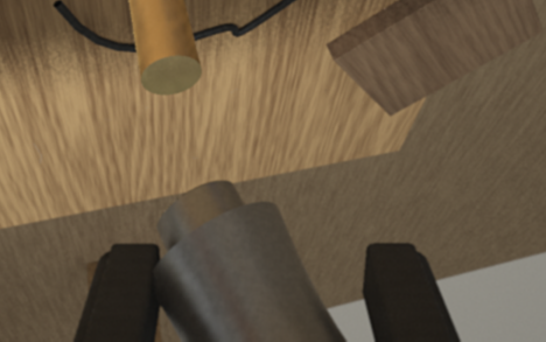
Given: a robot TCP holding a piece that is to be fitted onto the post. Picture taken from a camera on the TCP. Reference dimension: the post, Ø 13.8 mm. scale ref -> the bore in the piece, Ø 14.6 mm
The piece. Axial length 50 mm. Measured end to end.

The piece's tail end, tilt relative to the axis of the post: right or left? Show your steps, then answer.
Leading end at [196, 207]
20 mm back along its center line: [243, 301]
If it were straight, that would be at [217, 312]
The difference has a component of 28.3 px right
At about 5.55 px/mm, that's 28.3 / 5.55 = 5.1 mm
Its tail end leans asin(5.1 / 20) = 15° that way, so its leading end points left
=> Right
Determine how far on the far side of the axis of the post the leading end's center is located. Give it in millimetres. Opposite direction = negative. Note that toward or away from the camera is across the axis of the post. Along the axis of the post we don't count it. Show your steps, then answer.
Leading end at [196, 207], post at [171, 76]
Gap along the axis ≈ 25.5 mm
Pushed straight on, it lands at [176, 106]
Its miss has a component of 30.5 px away from the camera
Scale that way ≈ 2.58 px/mm
Offset = 30.5 / 2.58 = 11.8 mm
=> 11.8
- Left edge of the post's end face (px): [141, 82]
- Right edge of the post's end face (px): [201, 69]
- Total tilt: 15°
